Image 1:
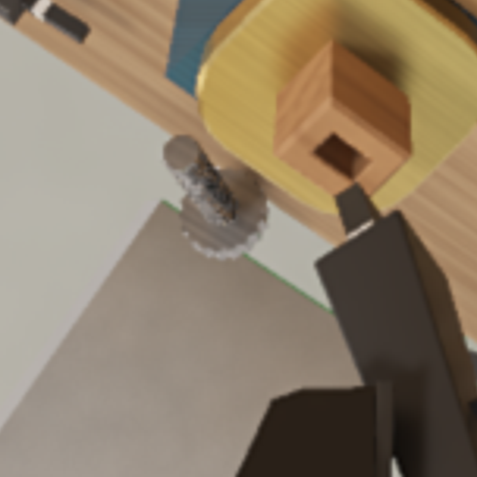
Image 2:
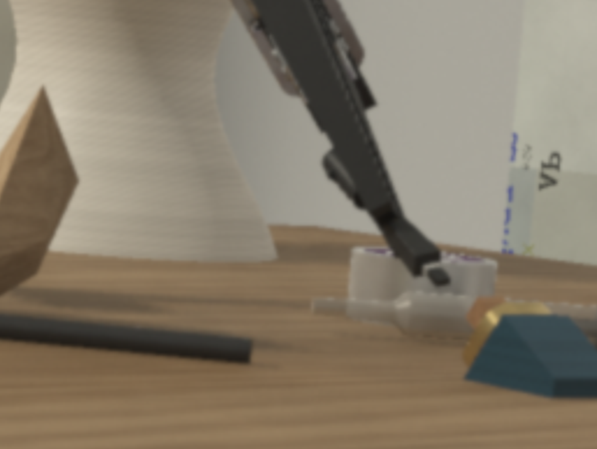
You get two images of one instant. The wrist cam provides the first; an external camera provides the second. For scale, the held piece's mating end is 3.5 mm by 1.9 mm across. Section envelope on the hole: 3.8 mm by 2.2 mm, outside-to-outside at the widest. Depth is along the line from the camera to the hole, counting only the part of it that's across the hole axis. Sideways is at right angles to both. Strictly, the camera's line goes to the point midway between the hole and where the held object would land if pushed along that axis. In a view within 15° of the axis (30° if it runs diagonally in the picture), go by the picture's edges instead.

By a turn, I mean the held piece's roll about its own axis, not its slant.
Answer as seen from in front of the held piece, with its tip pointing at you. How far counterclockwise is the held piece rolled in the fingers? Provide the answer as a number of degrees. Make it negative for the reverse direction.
-32

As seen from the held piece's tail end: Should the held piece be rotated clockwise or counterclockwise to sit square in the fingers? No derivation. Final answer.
clockwise

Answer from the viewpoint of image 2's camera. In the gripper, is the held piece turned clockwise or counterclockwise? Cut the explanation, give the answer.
clockwise

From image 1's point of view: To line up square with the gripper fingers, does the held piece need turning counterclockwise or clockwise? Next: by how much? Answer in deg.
clockwise, 32°

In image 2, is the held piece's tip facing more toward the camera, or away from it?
toward
